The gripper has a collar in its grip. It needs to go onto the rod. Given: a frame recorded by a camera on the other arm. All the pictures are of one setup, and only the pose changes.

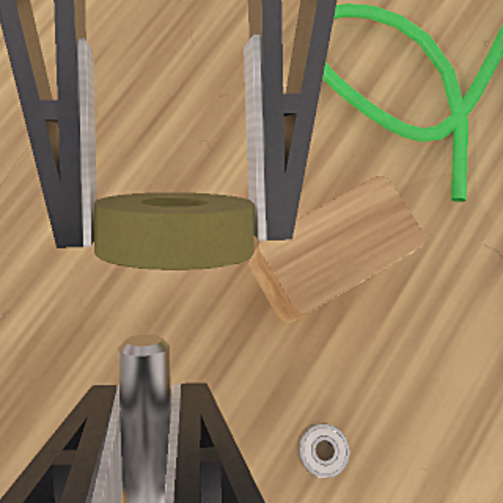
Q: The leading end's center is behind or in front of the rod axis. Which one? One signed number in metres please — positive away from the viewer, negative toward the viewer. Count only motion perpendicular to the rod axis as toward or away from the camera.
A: 0.0114
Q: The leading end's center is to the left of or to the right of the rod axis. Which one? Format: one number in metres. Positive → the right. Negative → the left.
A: 0.0056
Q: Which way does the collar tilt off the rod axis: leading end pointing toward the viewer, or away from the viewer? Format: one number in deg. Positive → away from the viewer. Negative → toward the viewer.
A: 0
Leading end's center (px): (174, 252)
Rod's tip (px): (143, 340)

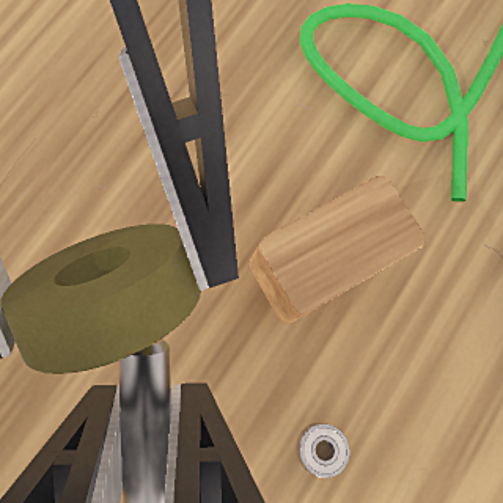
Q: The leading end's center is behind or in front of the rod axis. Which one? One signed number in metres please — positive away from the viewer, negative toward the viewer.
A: -0.0078
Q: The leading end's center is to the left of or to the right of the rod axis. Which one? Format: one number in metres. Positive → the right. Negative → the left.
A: -0.0047
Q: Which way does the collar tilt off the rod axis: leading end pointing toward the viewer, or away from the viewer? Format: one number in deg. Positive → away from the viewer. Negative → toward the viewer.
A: 8
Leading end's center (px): (112, 319)
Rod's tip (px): (143, 340)
